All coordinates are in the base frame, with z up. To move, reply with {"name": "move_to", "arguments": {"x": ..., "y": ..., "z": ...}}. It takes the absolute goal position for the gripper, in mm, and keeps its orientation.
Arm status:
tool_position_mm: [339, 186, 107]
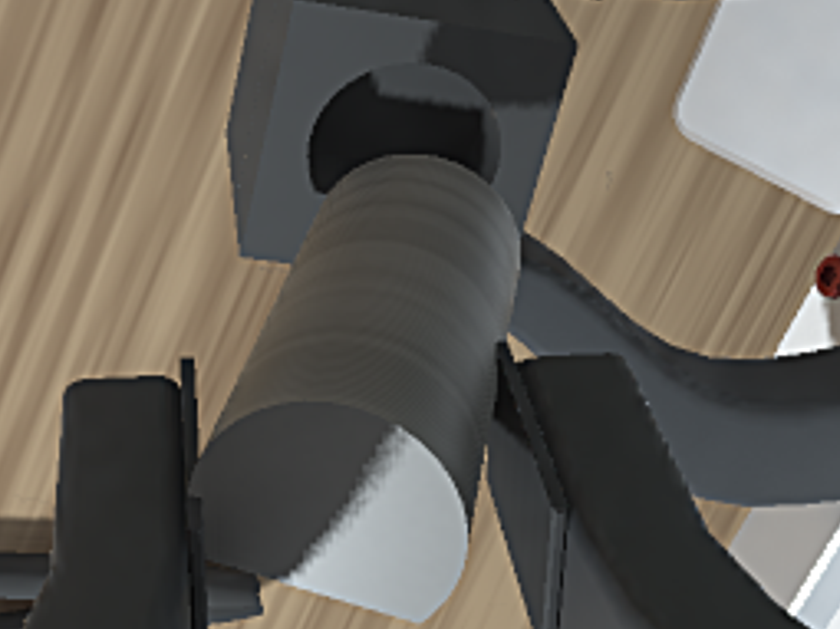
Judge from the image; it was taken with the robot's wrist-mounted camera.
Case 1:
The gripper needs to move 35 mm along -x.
{"name": "move_to", "arguments": {"x": 304, "y": 186, "z": 107}}
